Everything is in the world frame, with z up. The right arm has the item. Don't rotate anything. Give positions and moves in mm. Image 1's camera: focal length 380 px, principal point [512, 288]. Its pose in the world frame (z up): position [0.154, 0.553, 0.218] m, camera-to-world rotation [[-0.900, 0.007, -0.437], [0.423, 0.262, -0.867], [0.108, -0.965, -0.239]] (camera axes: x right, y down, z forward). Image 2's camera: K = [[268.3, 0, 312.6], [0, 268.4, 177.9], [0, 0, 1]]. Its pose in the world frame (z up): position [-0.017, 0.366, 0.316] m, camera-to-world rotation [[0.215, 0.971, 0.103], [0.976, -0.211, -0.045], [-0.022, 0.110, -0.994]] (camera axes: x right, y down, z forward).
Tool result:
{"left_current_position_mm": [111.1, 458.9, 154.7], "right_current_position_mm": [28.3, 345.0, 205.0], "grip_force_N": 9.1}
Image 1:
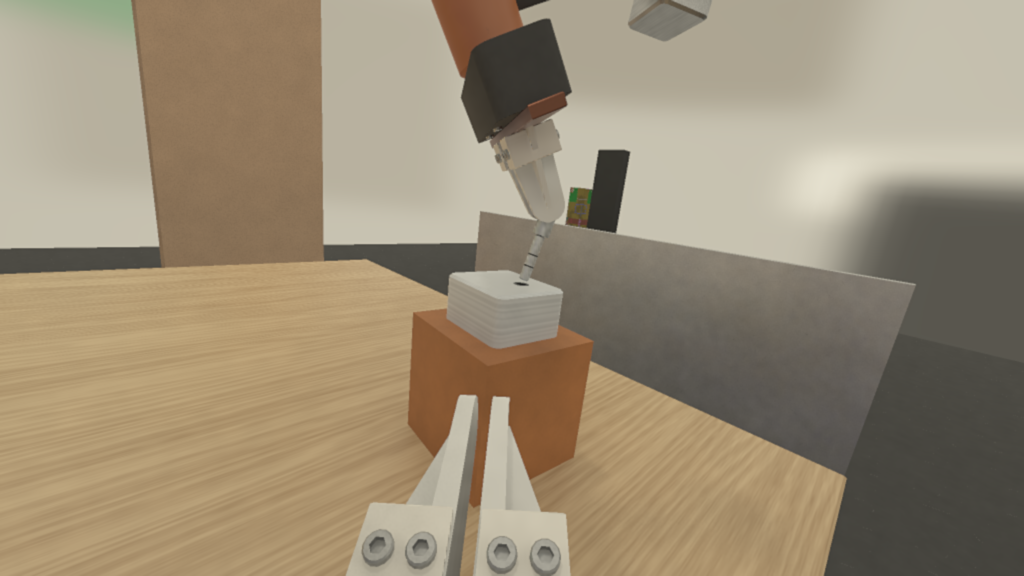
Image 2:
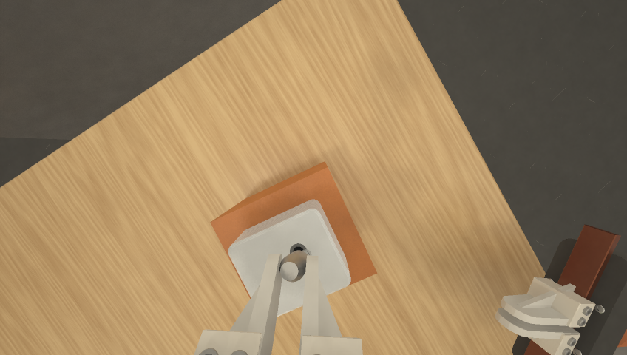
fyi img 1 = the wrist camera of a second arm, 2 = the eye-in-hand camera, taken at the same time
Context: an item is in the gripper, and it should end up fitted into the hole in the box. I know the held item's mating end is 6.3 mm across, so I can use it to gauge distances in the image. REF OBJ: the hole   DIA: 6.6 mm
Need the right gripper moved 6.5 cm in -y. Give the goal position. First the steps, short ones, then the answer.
Now at [28.3, 345.0, 205.0]
Move by [0.0, -65.0, 0.0]
x: 28.3 + 0.0 = 28.3
y: 345.0 - 65.0 = 280.0
z: 205.0 + 0.0 = 205.0
So: [28.3, 280.0, 205.0]

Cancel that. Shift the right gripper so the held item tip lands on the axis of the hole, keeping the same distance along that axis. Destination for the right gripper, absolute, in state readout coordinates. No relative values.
[27.0, 340.3, 205.0]
